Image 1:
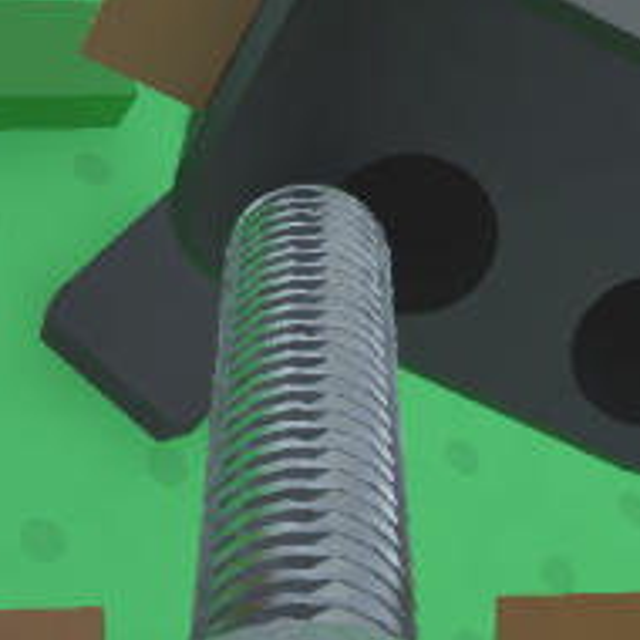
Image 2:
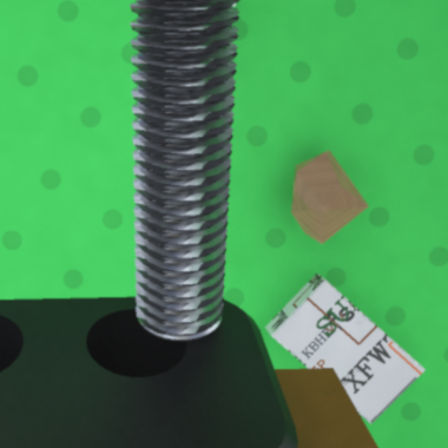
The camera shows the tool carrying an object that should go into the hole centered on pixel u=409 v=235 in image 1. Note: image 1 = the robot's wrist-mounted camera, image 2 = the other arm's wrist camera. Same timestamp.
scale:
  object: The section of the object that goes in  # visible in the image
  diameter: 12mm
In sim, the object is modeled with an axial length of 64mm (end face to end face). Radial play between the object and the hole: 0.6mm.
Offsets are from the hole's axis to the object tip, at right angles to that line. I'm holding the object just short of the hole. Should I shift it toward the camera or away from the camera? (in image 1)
I should shift it toward the camera.
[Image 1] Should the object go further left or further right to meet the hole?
right
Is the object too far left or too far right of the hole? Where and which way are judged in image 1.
left
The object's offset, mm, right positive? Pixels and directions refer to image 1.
-7.5 mm
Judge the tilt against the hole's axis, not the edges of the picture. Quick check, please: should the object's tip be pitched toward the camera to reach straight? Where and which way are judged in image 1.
No
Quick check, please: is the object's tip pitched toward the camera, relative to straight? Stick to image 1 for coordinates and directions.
Yes
